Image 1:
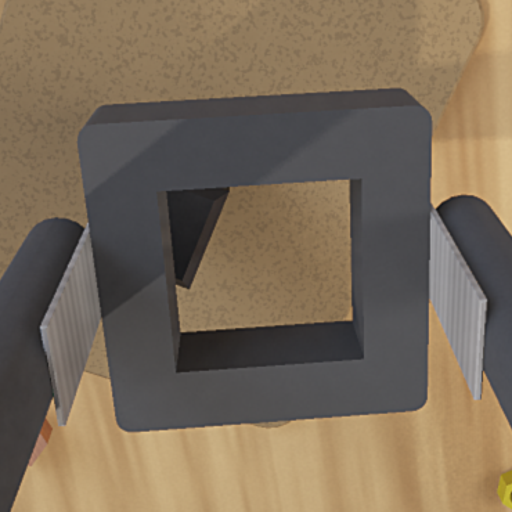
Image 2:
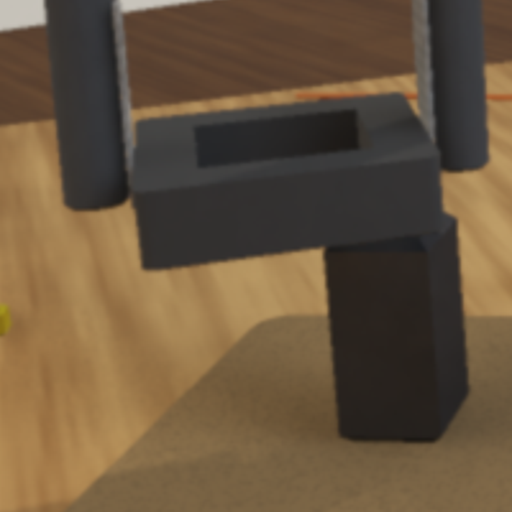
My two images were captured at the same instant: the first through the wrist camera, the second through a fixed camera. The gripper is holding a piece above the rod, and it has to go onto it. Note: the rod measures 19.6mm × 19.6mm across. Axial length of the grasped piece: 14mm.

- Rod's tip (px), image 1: (154, 225)
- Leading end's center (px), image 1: (261, 246)
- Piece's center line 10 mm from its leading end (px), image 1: (264, 268)
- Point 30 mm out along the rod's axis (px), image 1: (136, 299)
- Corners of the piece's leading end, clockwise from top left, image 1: (90, 105), (412, 86), (410, 367), (127, 388)
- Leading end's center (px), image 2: (288, 209)
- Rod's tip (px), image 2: (391, 224)
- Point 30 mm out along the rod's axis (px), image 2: (379, 71)
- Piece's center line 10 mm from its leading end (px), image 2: (283, 158)
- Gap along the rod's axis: 4.5 mm
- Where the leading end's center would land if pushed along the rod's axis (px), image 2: (290, 232)
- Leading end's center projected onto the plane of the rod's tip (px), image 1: (260, 236)
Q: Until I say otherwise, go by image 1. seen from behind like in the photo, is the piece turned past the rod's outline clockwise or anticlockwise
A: anticlockwise
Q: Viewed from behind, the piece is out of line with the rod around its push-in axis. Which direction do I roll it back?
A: Clockwise
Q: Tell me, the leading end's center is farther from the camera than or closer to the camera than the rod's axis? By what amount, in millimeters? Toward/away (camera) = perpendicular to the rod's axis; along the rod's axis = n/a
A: 0.6 mm farther
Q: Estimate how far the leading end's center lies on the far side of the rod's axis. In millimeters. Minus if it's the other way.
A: 0.6
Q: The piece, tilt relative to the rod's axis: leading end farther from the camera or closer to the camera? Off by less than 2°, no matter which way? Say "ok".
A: ok
